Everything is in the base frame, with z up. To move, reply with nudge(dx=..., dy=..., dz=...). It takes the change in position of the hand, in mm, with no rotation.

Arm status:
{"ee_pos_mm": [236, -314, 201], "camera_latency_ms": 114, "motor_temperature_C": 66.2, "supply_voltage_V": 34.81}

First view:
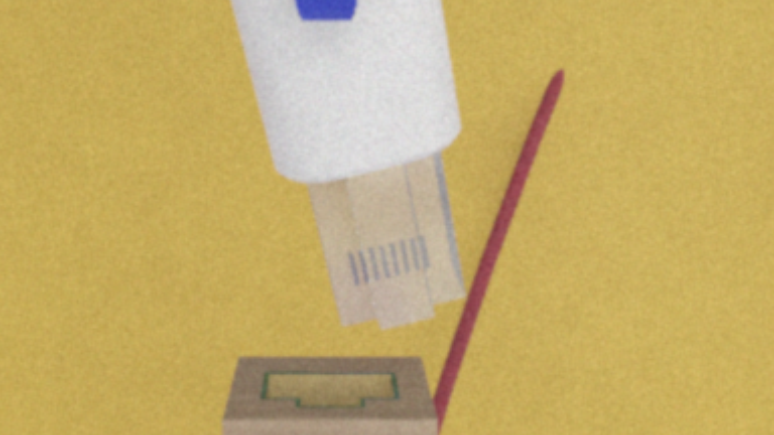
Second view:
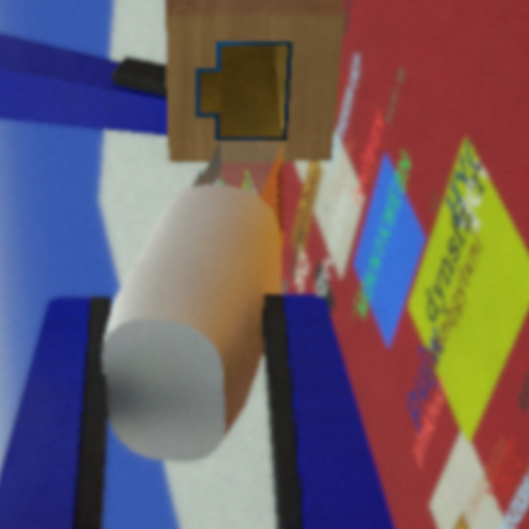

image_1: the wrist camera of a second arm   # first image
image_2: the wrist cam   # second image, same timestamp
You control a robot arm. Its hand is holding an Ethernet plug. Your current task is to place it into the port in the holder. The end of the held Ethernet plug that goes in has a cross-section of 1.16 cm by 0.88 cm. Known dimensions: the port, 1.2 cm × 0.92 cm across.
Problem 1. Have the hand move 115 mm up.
nudge(dx=0, dy=0, dz=115)
